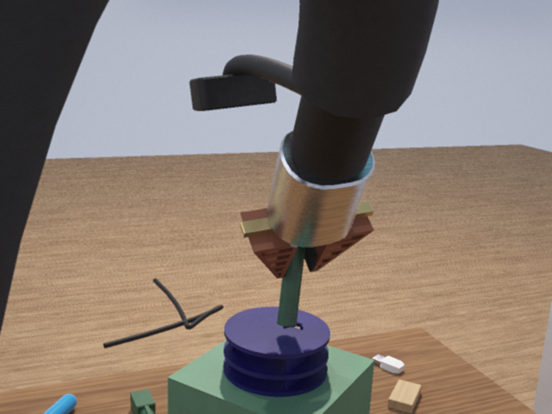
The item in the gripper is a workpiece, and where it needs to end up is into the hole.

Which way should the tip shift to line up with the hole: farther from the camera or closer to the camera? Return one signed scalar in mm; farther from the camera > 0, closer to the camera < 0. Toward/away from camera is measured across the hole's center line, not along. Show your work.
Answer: Tip at [285, 324], hole at [293, 327]
Gap along the axis ≈ 8.6 mm
Pushed straight in, it lands at [284, 335]
Its miss has a component of 8.4 px closer to the camera
Scale that way ≈ 0.6 px/mm
Offset = 8.4 / 0.6 = 14.0 mm
So: 14.0

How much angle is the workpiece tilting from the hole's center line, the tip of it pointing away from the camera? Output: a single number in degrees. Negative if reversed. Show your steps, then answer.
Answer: Tip at [285, 324]
30 mm back along its center line: [289, 284]
If it were straight, that would be at [287, 286]
The difference has a component of 4.0 px farther from the camera
At about 0.52 px/mm, that's 4.0 / 0.52 = 7.7 mm
Its upper end leans asin(7.7 / 30) = 15° that way, so its tip points closer to the camera
So: -15

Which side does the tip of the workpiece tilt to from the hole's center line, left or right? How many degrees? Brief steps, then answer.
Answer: Tip at [285, 324]
30 mm back along its center line: [289, 284]
If it were straight, that would be at [287, 286]
The difference has a component of 2.5 px right
At about 1.37 px/mm, that's 2.5 / 1.37 = 1.8 mm
Its upper end leans asin(1.8 / 30) = 3° that way, so its tip points left
So: 3 degrees left

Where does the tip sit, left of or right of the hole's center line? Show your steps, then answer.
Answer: Tip at [285, 324], hole at [293, 327]
Gap along the axis ≈ 8.6 mm
Pushed straight in, it lands at [284, 335]
Its miss has a component of 8.2 px left
Scale that way ≈ 1.33 px/mm
Offset = 8.2 / 1.33 = 6.2 mm
So: left

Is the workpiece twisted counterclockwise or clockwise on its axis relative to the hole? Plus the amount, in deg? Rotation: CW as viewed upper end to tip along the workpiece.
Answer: 39 degrees clockwise
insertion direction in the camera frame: [-0.05, 0.96, 0.27]
